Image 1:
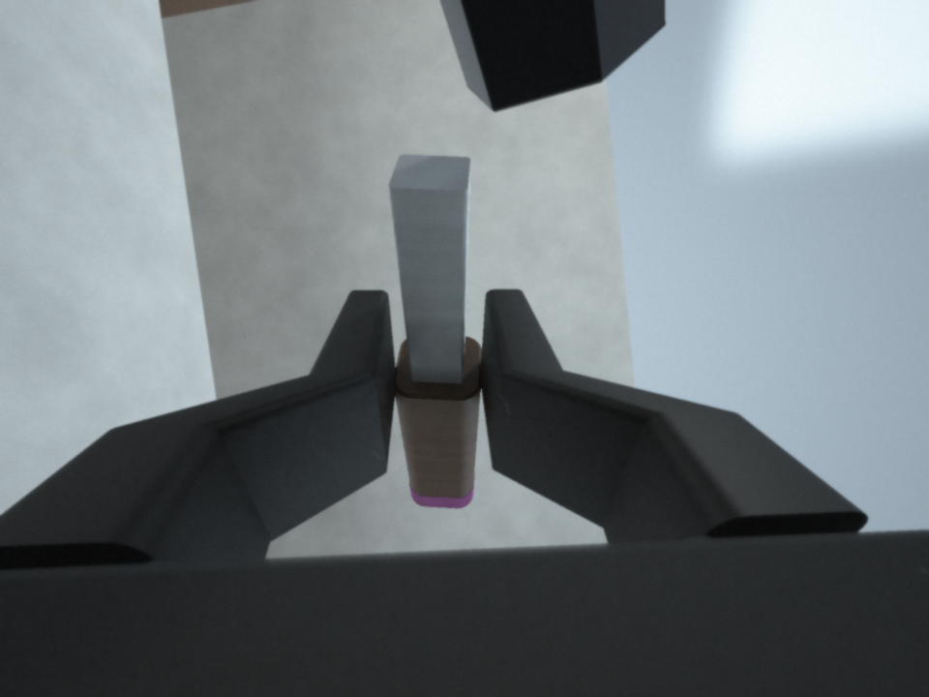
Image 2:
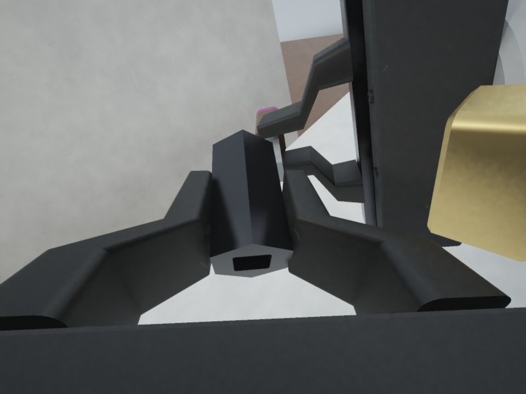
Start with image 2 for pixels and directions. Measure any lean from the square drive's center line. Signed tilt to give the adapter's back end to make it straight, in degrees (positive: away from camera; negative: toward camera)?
-20°

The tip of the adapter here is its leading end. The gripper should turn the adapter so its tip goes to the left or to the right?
So the tip goes to the right.

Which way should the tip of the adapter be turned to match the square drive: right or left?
Right

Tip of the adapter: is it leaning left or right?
Left.

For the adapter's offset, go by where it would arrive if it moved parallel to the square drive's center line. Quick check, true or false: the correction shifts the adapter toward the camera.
False

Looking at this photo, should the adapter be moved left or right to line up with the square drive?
It should be moved right.

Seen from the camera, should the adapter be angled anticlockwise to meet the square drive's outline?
Yes
